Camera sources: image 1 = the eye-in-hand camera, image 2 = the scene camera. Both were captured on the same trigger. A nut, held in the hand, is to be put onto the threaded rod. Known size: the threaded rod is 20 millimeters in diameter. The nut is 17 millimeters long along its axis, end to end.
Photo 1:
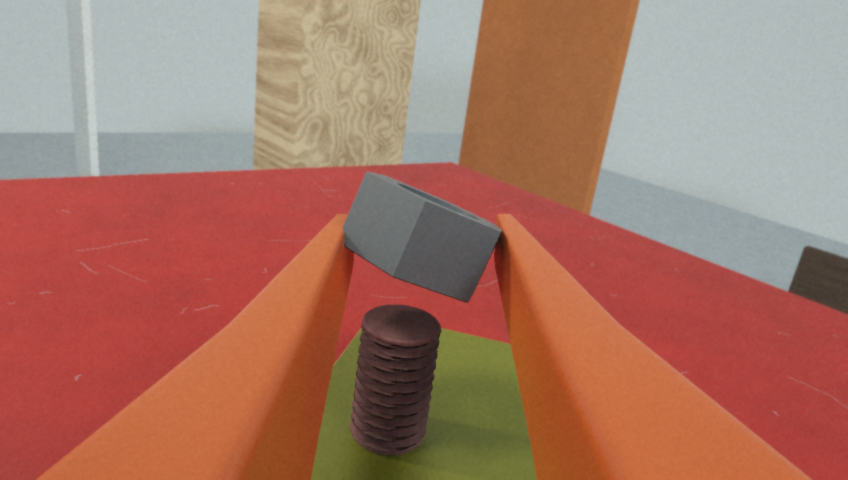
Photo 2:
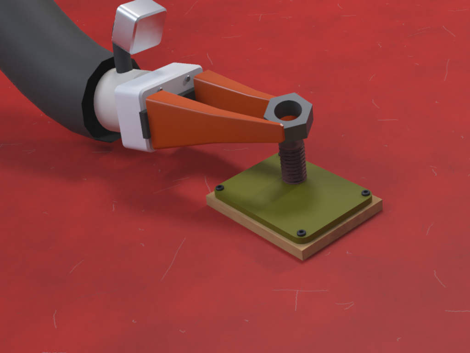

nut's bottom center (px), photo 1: [409, 268]
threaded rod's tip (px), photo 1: [402, 321]
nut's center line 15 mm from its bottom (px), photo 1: [434, 209]
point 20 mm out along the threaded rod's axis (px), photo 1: [412, 244]
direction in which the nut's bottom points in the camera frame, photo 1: [-0.40, 0.91, 0.12]
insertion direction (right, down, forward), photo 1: [-0.13, 0.93, 0.33]
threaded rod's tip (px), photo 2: [291, 142]
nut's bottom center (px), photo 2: [289, 125]
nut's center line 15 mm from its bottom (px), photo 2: [288, 112]
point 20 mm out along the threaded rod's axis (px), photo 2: [289, 118]
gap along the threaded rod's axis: 14.0 mm
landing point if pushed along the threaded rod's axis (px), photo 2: [291, 142]
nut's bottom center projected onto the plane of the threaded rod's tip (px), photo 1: [402, 321]
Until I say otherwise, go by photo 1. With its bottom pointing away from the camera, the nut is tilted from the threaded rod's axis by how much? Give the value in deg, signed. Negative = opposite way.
-12
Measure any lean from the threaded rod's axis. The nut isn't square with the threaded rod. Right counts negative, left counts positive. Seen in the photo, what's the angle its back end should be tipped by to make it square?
16°
